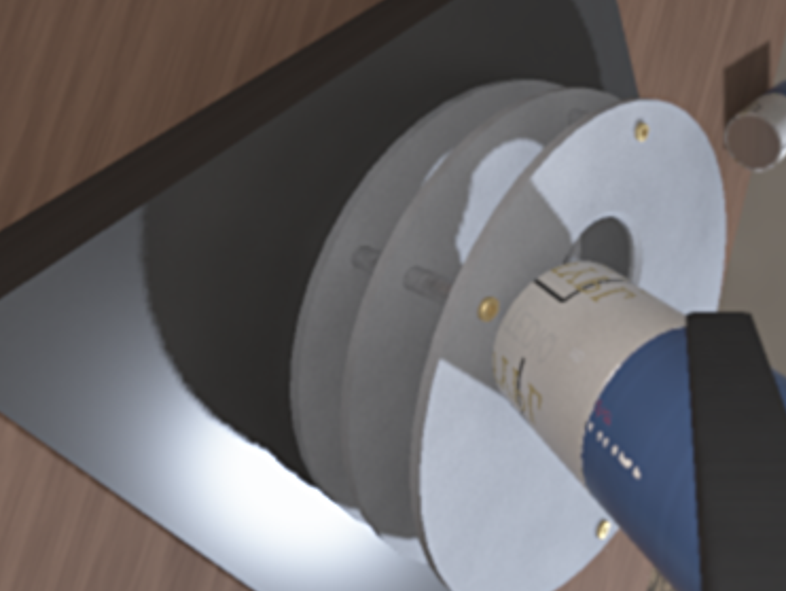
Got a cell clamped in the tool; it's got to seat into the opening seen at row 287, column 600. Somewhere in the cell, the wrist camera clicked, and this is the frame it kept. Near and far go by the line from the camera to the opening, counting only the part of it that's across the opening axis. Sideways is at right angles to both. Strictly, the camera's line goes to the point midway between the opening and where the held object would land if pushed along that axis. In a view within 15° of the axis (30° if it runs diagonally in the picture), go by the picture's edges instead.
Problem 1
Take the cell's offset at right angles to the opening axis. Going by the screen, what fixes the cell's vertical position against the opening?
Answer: Bring it higher
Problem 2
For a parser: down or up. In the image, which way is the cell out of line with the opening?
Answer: down
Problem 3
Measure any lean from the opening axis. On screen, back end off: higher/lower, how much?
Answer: Lower, 10°
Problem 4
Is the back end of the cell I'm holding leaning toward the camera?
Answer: Yes.
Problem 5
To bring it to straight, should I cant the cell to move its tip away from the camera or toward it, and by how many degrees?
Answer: Tip toward the camera, 19°
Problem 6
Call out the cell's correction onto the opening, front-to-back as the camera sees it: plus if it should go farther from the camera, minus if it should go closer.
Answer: +16 mm
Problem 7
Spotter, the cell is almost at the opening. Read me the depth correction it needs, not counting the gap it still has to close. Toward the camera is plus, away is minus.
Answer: -16 mm
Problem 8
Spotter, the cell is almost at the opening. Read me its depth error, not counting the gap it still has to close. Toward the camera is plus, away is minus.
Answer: +16 mm
